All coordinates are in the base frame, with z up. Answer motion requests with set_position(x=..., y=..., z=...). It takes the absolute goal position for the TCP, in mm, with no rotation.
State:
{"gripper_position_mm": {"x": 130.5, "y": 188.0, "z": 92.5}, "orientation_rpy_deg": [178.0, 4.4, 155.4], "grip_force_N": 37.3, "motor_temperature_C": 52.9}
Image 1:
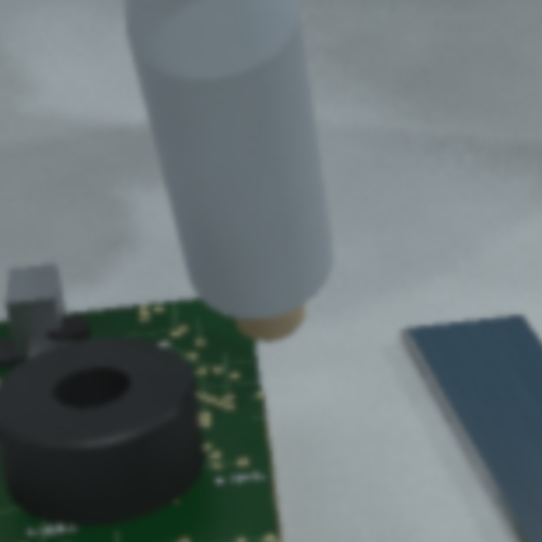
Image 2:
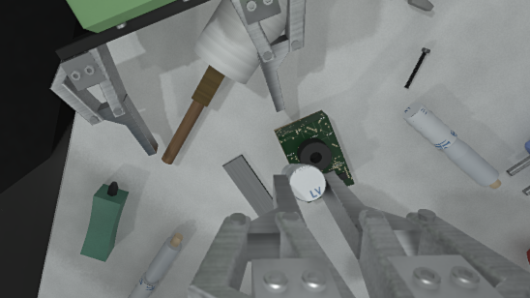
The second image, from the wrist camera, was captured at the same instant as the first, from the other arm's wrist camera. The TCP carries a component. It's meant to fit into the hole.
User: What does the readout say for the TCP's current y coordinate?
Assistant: 188.0 mm
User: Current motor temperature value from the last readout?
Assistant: 52.9 C
